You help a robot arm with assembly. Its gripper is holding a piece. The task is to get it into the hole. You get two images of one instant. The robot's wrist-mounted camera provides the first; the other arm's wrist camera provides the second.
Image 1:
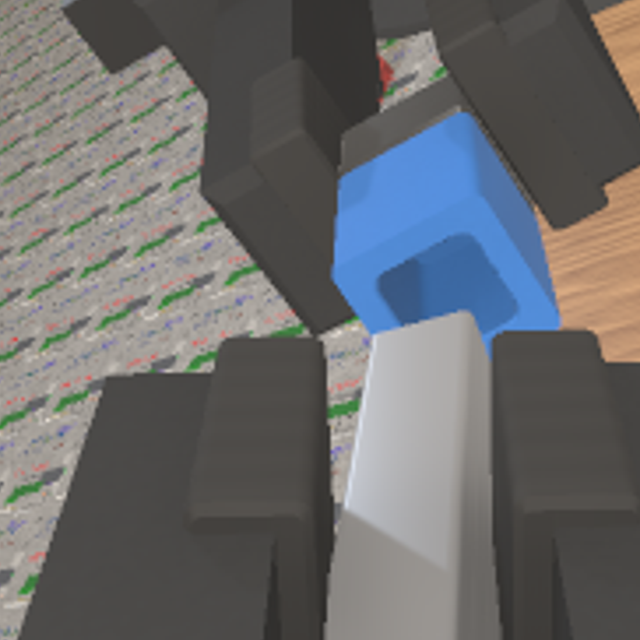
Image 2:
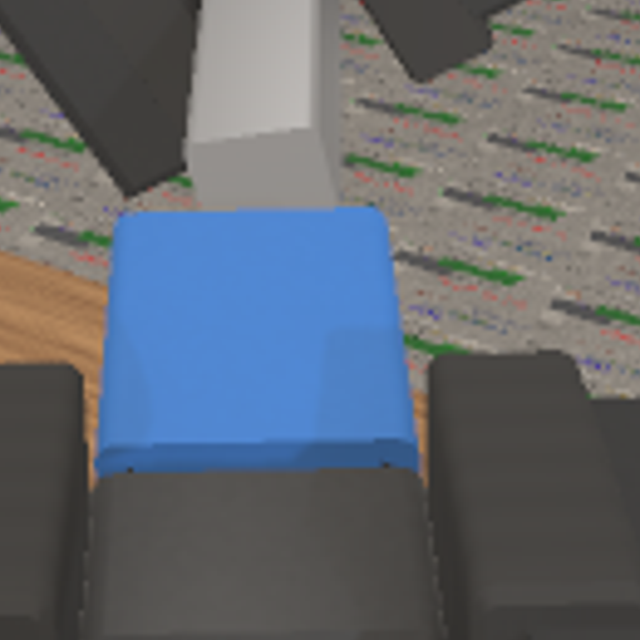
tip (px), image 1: [436, 368]
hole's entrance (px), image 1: [447, 299]
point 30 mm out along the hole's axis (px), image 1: [469, 547]
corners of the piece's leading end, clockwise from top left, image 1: [368, 335], [470, 308], [505, 401], [404, 426]
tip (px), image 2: [263, 189]
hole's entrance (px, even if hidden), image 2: [252, 321]
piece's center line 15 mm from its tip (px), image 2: [271, 46]
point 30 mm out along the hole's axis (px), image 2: [244, 41]
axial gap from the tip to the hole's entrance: 11 mm
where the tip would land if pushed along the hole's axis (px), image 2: [268, 305]
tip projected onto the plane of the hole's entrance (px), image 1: [431, 294]

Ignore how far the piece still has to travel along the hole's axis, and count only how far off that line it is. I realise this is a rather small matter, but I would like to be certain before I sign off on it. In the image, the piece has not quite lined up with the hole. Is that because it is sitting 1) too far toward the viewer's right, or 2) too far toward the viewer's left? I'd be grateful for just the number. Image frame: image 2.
1

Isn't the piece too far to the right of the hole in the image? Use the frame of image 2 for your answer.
Yes

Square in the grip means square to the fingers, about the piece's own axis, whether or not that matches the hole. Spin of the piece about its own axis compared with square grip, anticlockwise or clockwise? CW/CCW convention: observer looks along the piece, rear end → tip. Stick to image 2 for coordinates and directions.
anticlockwise

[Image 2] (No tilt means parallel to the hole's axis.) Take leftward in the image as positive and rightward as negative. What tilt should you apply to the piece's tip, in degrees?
-4°

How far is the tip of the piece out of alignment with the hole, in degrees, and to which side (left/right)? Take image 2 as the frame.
4 degrees, left

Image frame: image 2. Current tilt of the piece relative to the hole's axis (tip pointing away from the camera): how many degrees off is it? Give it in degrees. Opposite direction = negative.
4

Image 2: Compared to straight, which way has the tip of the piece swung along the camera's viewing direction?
Away from the camera

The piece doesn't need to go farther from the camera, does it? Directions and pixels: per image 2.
Yes, it does.

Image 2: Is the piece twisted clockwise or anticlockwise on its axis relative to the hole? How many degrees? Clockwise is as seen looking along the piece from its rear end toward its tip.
11 degrees clockwise

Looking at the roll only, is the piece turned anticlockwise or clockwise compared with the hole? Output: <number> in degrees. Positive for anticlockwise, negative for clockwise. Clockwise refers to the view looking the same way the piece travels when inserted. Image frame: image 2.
-11

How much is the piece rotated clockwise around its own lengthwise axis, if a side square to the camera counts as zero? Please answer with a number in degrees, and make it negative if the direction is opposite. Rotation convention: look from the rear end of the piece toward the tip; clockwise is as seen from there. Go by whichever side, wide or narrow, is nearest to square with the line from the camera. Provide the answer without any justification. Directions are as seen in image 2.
15
